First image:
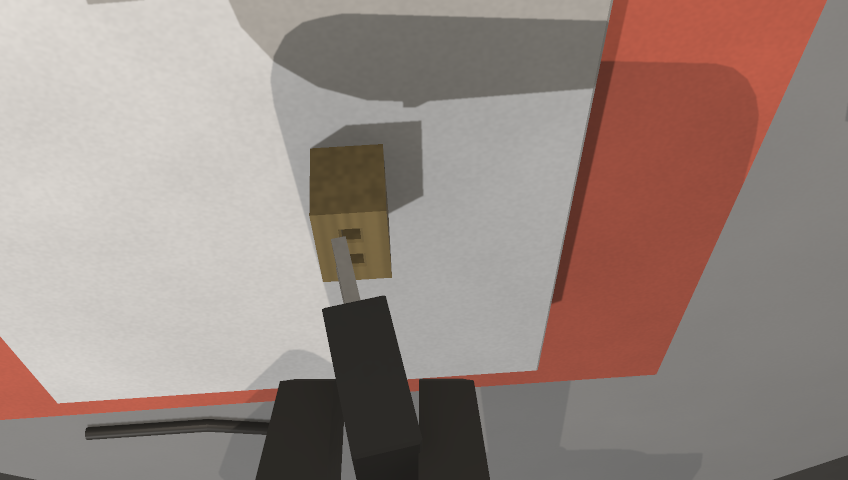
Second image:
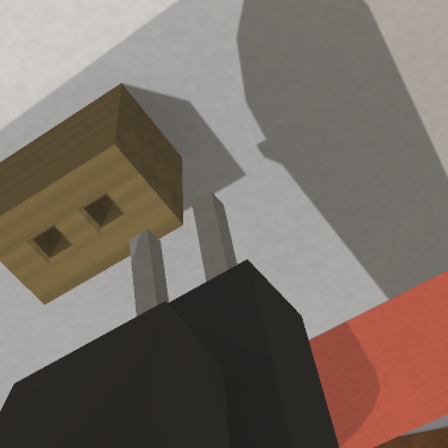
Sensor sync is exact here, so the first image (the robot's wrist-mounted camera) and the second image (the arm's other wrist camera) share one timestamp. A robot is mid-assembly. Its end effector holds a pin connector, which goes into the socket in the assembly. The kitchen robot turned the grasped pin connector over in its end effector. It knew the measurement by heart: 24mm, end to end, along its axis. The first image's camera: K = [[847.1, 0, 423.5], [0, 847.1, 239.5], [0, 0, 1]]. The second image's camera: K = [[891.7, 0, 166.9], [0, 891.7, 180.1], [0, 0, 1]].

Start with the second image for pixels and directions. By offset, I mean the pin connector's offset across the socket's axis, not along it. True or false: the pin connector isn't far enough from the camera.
True
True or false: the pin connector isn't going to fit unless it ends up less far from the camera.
False
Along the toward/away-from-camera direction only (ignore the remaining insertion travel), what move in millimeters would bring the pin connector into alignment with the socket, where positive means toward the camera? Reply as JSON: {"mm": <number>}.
{"mm": -6.7}
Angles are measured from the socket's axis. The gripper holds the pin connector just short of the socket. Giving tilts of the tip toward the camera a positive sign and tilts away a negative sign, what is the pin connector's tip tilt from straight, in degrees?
+7°
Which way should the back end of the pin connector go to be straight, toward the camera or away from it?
Toward the camera, by 7°.
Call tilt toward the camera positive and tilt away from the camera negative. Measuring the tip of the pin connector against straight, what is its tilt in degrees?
+7°
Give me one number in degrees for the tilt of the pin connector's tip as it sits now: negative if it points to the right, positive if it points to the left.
+7°
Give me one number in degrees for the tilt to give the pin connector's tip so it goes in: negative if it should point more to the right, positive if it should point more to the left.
-7°
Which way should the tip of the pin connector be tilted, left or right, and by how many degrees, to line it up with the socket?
Right, 7 degrees
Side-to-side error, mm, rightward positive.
6.9 mm
